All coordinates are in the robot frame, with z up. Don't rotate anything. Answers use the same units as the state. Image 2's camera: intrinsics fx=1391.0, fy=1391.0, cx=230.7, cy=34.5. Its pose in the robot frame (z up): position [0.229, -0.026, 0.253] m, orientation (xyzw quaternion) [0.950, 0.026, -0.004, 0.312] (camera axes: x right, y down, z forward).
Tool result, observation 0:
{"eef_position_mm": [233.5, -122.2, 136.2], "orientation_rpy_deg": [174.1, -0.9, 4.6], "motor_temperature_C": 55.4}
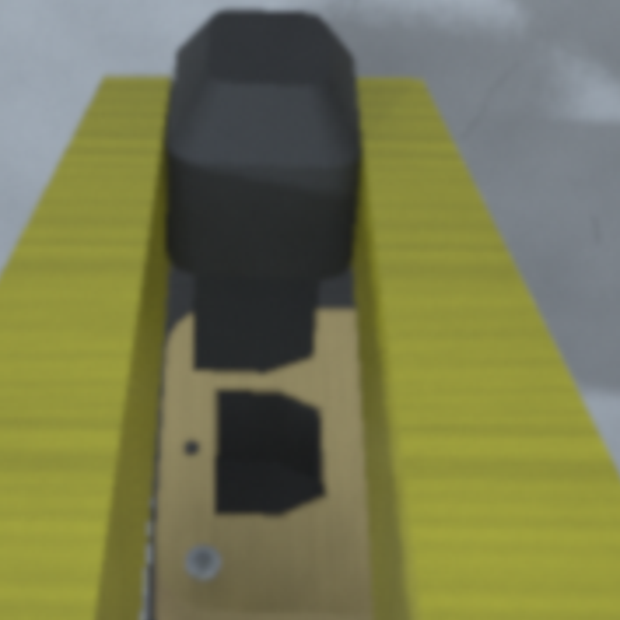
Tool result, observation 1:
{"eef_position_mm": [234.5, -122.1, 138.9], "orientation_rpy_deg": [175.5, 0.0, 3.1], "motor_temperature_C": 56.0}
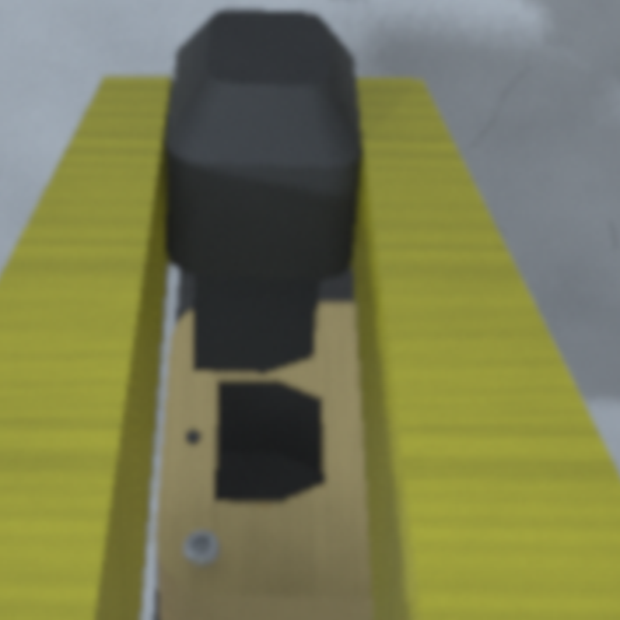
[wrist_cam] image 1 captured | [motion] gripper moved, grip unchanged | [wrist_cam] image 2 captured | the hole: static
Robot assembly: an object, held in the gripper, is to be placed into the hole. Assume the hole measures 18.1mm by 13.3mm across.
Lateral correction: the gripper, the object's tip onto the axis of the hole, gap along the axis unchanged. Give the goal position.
[236.5, -122.0, 134.9]
